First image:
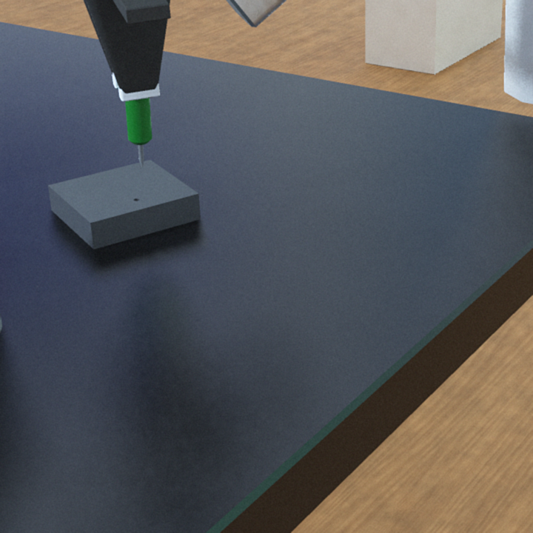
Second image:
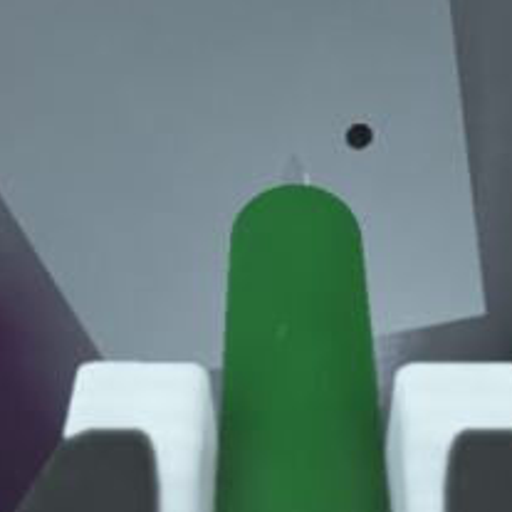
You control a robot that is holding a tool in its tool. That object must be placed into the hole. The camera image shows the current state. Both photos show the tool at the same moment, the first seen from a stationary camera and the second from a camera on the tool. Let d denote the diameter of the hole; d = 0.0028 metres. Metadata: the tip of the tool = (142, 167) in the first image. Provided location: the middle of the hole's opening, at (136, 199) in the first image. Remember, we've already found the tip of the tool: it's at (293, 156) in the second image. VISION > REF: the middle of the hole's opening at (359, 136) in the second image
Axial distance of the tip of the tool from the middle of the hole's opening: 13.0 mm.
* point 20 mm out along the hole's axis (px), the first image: (132, 160)
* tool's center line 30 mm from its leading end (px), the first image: (137, 107)
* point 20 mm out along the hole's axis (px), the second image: (366, 248)
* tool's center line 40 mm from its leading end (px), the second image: (301, 472)
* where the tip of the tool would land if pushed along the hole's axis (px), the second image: (295, 88)
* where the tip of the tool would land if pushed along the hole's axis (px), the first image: (144, 192)
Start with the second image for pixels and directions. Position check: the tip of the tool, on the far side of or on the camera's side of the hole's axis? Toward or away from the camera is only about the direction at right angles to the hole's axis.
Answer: camera's side
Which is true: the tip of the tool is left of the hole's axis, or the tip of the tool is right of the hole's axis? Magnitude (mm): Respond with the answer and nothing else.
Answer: left, 6.7 mm
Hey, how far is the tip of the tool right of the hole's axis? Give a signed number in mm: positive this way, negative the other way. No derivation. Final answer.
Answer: -6.7
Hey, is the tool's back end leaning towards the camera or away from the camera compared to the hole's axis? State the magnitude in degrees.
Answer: towards, 1°
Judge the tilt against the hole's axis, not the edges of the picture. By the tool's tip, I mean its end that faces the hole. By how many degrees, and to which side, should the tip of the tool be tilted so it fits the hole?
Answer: 2° to the right
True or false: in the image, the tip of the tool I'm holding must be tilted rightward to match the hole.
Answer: True
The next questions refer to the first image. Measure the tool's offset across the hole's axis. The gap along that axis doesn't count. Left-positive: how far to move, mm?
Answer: 4.2 mm
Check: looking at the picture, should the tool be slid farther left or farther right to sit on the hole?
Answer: Farther left
